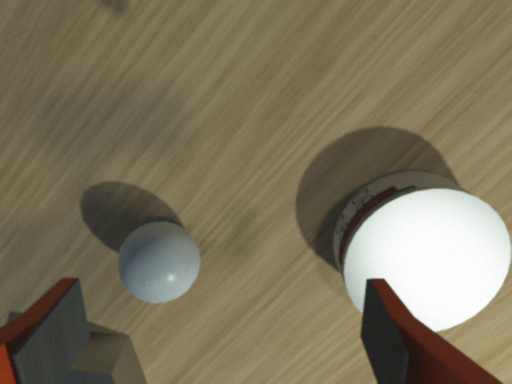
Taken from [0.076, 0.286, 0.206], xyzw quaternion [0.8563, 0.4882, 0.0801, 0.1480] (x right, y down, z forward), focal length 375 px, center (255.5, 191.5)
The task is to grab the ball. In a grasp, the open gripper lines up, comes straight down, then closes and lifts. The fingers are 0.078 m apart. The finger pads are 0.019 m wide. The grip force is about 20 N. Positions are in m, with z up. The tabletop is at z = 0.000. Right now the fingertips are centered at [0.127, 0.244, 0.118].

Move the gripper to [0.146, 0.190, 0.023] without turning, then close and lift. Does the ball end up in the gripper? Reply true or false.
true
